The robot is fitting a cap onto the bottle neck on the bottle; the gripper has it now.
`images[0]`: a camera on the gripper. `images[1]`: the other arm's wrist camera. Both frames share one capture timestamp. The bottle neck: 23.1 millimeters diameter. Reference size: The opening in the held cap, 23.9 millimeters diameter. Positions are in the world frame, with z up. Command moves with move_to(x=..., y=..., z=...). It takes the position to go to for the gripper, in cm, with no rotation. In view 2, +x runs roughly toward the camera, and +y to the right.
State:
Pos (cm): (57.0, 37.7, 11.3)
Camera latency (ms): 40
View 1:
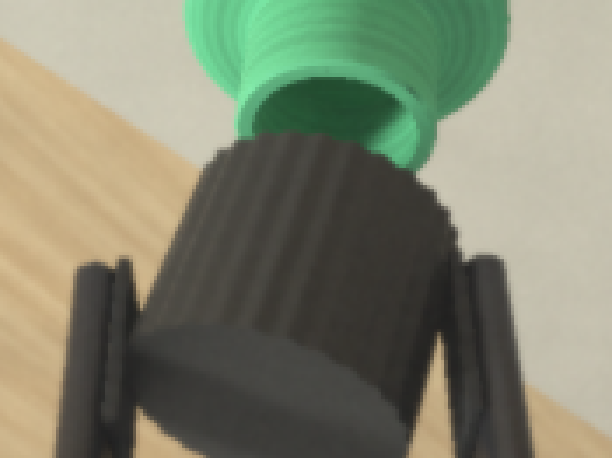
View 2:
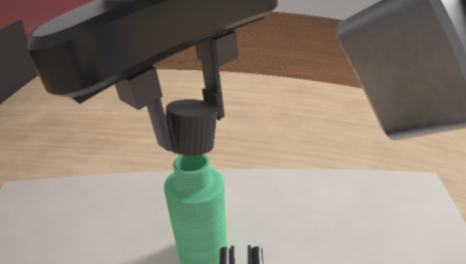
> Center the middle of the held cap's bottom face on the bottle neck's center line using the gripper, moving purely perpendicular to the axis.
move_to(x=57.0, y=37.7, z=11.3)
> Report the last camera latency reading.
40 ms
